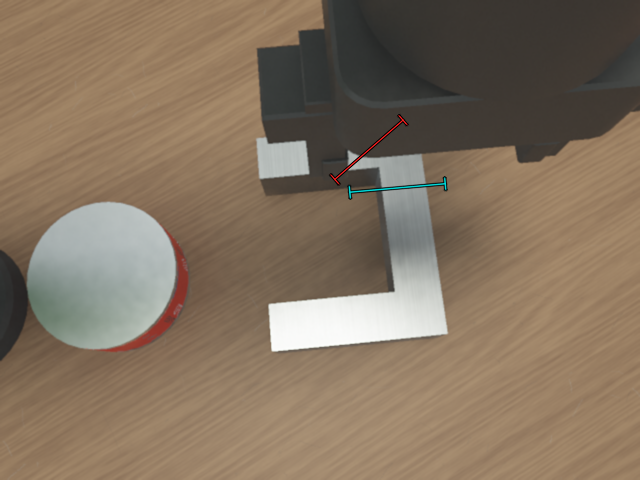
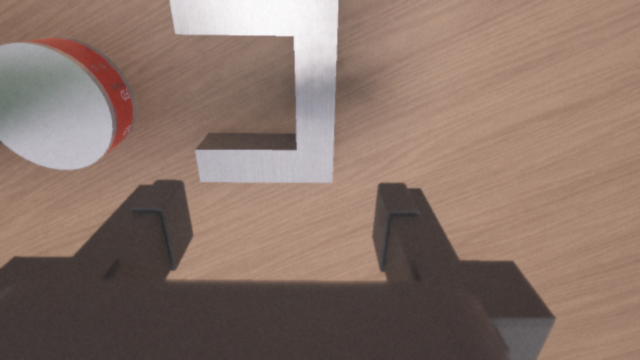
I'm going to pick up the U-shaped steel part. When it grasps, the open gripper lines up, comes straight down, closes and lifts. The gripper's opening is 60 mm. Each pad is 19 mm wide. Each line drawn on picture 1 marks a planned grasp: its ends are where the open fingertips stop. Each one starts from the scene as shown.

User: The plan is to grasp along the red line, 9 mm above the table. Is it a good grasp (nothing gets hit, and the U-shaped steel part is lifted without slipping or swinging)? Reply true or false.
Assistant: false

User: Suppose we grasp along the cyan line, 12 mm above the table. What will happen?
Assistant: A finger hits the U-shaped steel part on the way in.
